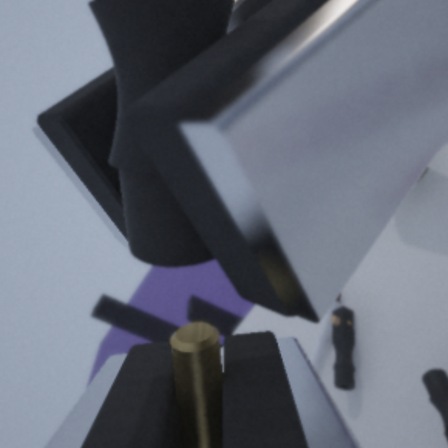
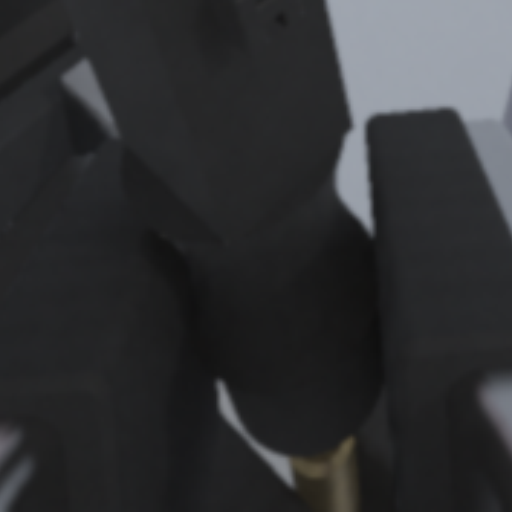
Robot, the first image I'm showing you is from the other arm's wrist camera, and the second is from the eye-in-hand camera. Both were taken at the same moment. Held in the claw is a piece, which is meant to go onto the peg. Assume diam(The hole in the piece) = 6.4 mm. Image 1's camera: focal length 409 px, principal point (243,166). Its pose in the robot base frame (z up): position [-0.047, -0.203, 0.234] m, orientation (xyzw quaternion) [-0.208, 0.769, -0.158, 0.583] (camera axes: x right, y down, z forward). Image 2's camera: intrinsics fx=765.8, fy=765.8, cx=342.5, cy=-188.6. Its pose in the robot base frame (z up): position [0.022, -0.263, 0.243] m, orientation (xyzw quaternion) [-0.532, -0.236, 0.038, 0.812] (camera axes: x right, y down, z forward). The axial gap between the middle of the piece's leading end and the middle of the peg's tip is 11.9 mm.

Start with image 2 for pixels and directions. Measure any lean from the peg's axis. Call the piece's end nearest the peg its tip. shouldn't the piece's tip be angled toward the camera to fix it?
no
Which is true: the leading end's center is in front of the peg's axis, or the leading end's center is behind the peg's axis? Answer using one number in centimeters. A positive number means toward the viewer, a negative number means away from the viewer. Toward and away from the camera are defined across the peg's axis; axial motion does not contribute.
-0.01
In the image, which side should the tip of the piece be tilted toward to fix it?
Left
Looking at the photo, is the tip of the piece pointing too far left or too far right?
It's pointing too far right.
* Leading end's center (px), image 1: (184,242)
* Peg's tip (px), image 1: (194,332)
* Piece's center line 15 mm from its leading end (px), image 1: (173,119)
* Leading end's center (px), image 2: (308,362)
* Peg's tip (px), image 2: (318,431)
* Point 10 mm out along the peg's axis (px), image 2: (309,375)
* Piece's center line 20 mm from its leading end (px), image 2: (257,204)
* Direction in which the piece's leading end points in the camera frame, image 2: [0.16, 0.88, 0.45]
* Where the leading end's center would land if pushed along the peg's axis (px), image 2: (318,430)
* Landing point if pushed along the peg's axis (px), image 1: (193,332)
